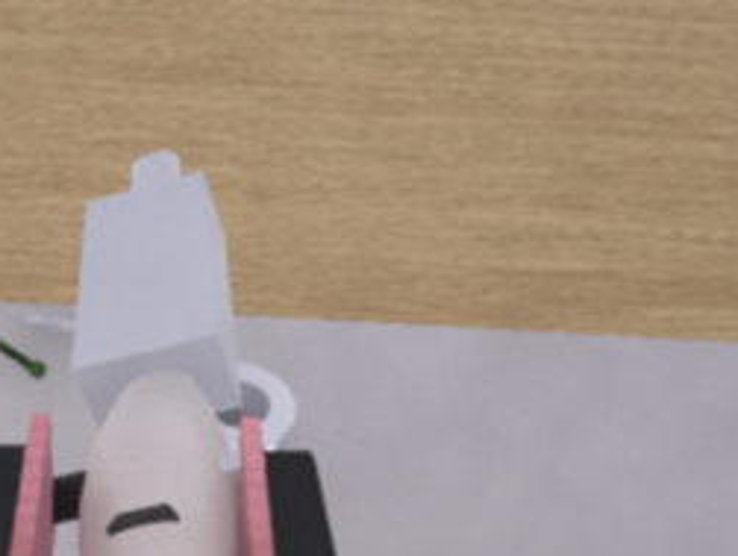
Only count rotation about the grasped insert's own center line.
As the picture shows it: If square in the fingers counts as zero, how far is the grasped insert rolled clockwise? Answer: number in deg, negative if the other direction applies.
-19
